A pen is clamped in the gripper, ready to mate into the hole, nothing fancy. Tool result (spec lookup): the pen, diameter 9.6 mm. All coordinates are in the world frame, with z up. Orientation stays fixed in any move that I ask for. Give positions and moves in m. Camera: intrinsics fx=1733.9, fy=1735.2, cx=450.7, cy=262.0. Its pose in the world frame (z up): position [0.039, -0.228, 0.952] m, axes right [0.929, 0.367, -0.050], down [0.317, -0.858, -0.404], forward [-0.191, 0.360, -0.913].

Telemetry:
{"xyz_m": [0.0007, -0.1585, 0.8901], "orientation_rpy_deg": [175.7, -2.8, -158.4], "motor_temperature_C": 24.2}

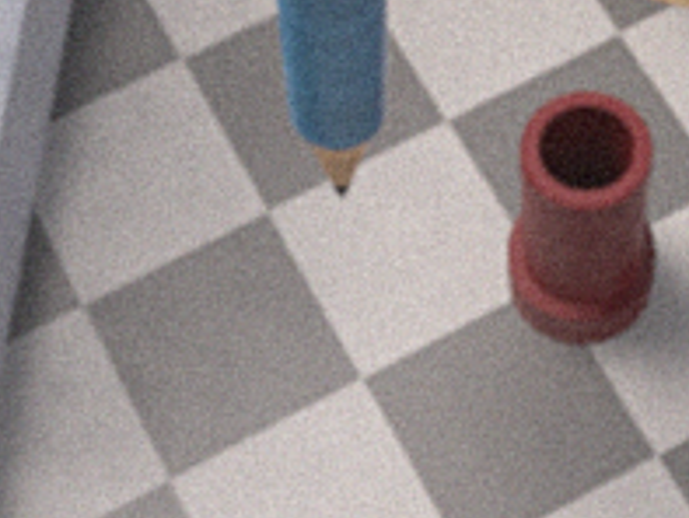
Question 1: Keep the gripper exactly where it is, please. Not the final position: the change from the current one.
[0.0000, 0.0000, 0.0000]
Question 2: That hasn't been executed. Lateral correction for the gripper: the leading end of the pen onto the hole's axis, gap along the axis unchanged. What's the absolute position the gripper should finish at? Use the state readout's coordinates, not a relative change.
[0.0229, -0.1415, 0.8901]
